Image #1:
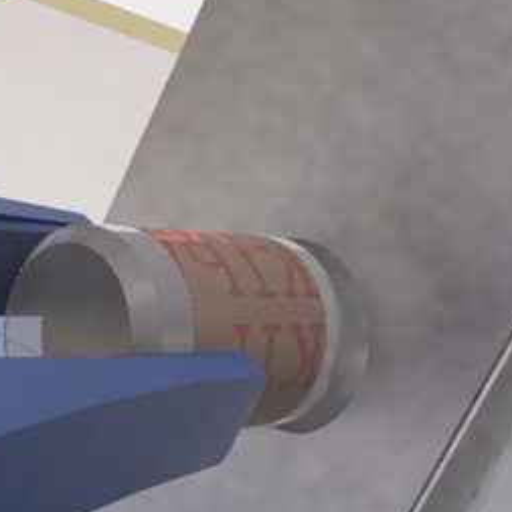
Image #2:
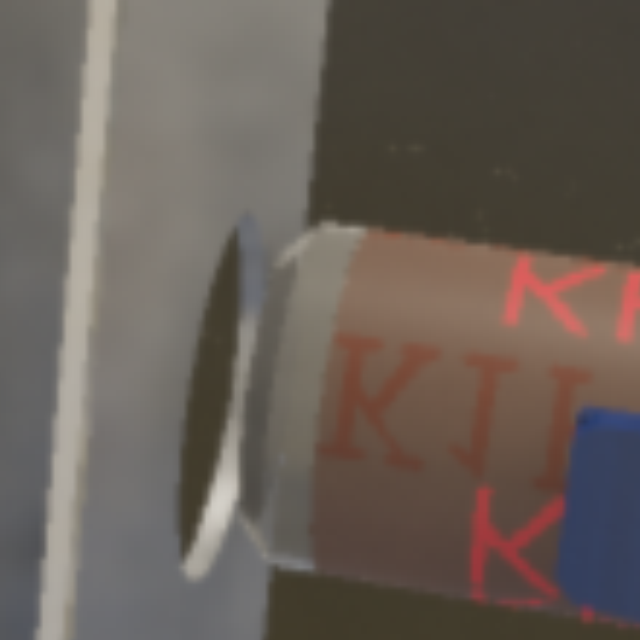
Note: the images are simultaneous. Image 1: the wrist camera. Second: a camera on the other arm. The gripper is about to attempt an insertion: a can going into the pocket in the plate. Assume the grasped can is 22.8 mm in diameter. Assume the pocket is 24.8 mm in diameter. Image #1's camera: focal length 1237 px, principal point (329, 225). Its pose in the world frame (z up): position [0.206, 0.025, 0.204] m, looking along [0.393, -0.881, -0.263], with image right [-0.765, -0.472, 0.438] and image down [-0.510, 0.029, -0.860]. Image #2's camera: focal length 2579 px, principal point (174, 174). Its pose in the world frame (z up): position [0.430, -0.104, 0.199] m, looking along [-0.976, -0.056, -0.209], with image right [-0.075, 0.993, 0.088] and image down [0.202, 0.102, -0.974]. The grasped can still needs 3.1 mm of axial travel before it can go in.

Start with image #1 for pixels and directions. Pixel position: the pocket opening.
(287, 335)

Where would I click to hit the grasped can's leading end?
(276, 329)

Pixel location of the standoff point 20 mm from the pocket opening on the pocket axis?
(177, 339)

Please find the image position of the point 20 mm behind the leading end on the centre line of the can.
(162, 332)

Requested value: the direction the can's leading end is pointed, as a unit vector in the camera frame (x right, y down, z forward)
[0.59, 0.05, 0.81]

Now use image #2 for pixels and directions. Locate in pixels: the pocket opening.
(224, 396)

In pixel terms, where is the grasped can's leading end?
(270, 389)

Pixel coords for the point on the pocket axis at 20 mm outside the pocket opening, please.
(521, 442)

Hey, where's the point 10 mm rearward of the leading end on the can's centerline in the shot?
(418, 411)

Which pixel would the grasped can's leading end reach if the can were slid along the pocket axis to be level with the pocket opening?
(225, 382)

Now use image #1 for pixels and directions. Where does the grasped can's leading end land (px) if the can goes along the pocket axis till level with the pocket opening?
(291, 329)

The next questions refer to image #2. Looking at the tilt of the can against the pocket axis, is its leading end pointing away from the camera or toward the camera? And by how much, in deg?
0.0°

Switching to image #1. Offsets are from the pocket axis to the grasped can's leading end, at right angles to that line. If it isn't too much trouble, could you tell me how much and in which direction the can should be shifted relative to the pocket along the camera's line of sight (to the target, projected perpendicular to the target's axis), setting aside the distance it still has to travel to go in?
0.6 mm away from the camera

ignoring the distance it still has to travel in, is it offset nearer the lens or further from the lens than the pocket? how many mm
nearer the lens, 0.6 mm
